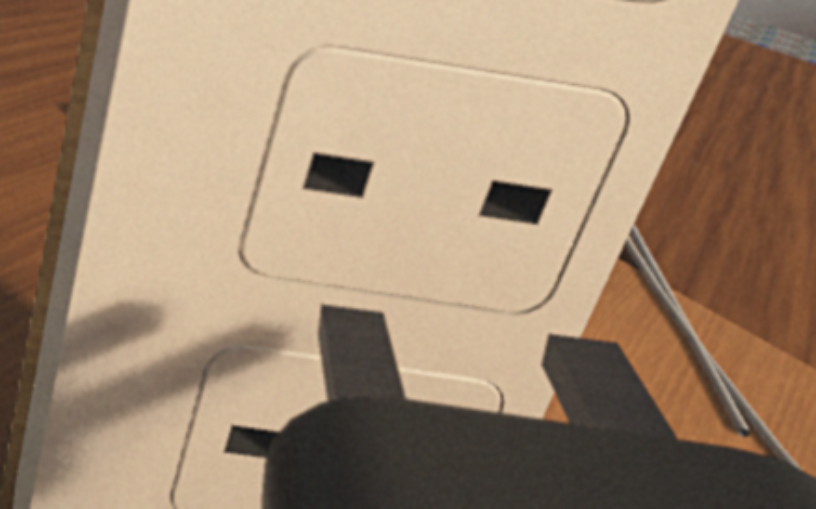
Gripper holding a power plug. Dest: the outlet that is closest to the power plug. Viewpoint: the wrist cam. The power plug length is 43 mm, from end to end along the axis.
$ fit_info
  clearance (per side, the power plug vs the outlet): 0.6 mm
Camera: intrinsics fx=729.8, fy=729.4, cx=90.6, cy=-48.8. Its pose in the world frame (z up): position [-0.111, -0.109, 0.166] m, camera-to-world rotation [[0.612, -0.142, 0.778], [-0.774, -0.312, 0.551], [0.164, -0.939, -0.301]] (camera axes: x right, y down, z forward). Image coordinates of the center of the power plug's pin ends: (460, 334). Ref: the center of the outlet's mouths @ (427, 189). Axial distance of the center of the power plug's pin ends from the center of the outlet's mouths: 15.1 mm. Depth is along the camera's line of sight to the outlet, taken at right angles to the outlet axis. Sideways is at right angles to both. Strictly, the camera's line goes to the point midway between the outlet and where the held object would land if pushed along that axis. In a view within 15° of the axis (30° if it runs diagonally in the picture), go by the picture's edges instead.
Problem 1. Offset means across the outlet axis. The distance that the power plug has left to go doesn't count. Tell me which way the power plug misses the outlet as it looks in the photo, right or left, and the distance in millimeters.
Left, 5.5 millimeters

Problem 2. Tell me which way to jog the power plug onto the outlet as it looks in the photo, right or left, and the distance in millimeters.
Right, 5.5 millimeters

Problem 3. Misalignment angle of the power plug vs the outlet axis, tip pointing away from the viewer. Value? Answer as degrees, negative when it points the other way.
6

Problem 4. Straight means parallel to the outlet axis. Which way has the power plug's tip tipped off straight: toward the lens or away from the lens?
Away from the lens, by 6°.

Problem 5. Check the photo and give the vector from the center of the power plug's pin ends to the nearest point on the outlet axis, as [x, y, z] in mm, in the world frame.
[0.5, -0.7, 7.0]

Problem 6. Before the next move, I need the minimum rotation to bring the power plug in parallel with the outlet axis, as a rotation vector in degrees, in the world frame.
[-1, 1, 9]

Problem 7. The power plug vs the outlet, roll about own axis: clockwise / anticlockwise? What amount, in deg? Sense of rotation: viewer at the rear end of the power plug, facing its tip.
anticlockwise, 10°

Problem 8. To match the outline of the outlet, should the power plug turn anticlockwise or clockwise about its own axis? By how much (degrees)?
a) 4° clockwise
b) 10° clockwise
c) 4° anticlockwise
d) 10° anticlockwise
b

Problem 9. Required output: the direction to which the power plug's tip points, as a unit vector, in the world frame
[0.88, 0.47, 0.02]

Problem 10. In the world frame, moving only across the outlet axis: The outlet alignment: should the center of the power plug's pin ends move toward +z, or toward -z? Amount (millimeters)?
+z, 7.0 mm

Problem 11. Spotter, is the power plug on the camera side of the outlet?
No

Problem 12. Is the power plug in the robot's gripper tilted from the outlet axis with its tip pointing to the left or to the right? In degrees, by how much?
right, 8°

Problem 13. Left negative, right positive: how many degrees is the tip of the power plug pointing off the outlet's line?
8°

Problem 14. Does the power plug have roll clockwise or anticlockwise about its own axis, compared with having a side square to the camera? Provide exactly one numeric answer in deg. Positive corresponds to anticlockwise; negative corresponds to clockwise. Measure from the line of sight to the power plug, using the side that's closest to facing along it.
-24
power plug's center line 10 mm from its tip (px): (492, 420)
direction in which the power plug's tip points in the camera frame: [0.18, -0.29, 0.94]
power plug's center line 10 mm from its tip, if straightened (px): (511, 422)
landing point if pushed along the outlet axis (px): (402, 235)
